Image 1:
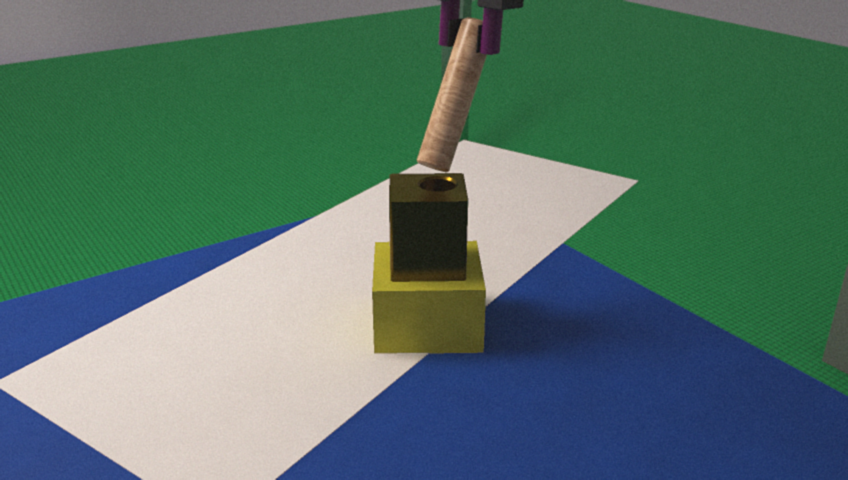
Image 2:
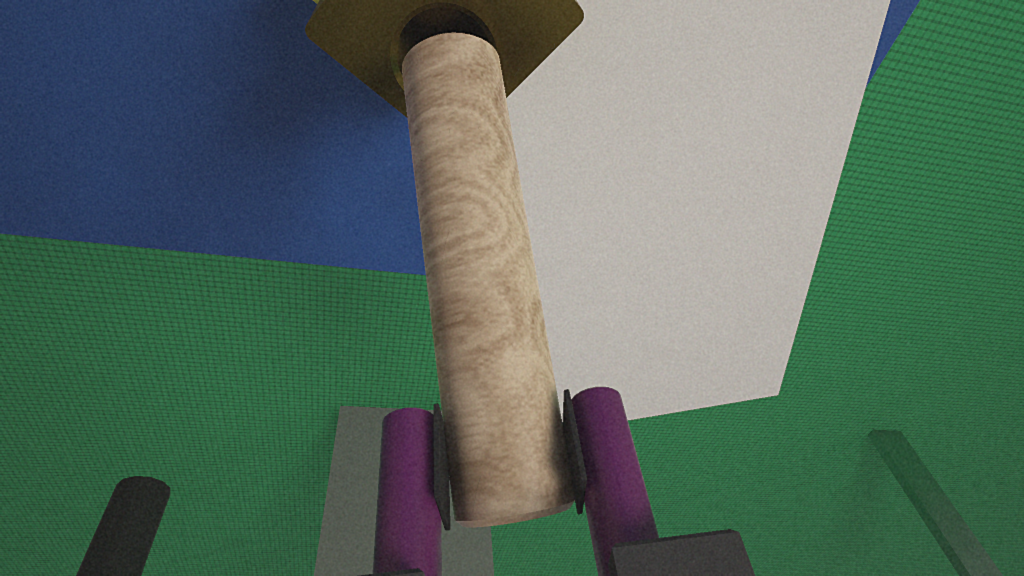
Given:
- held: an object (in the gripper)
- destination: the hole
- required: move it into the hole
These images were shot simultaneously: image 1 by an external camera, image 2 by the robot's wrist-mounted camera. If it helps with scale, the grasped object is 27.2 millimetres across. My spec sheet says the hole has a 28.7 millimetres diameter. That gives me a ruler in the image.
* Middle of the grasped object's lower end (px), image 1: [432, 167]
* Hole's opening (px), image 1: [437, 183]
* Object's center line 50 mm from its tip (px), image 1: [452, 107]
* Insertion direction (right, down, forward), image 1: [0.00, 0.89, 0.45]
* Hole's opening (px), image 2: [444, 59]
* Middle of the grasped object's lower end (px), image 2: [450, 63]
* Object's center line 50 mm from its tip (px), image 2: [474, 229]
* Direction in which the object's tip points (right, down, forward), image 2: [-0.16, -0.95, 0.28]
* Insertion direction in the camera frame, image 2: [-0.11, -0.66, 0.74]
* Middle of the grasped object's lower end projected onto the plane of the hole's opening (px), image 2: [450, 45]
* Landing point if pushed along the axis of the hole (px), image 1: [432, 184]

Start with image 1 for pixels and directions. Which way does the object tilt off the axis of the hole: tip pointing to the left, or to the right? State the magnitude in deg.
Left, 17.5°

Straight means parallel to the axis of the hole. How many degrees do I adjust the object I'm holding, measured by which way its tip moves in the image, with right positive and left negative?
17.5°

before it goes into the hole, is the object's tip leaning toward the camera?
yes

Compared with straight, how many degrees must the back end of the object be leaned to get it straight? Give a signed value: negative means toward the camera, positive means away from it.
-27.1°

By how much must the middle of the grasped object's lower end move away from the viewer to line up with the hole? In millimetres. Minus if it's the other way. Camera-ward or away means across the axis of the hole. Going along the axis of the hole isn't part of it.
1.8

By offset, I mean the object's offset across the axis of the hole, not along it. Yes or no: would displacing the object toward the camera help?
No

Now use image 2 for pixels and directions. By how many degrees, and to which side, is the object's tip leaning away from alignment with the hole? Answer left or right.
5.3 degrees, left
